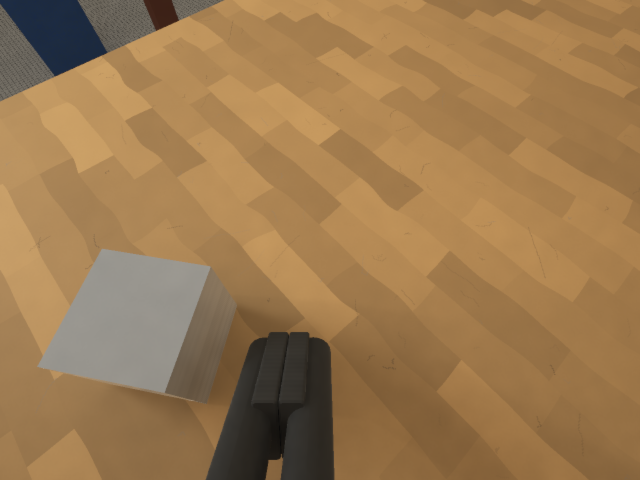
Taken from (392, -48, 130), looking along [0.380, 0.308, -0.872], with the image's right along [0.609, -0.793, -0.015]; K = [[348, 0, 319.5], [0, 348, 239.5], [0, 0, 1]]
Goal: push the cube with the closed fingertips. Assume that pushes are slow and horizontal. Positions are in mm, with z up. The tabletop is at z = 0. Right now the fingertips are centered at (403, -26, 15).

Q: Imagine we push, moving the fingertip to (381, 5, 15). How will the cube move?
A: It slides, and turns clockwise by about 25° (seen from above).

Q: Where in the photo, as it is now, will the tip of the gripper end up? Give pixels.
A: (174, 350)

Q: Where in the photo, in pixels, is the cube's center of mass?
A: (156, 329)

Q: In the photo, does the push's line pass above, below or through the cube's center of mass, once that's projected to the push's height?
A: Below it
